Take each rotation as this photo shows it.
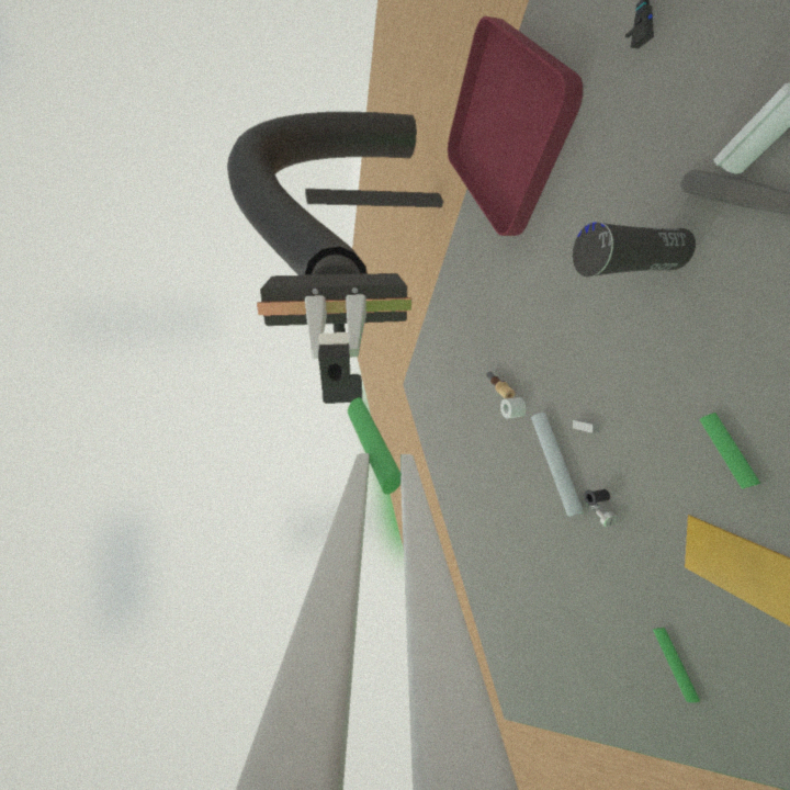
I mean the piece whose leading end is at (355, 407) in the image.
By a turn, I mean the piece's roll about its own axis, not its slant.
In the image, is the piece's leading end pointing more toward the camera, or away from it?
Away
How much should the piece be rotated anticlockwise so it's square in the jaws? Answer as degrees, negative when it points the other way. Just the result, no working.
21
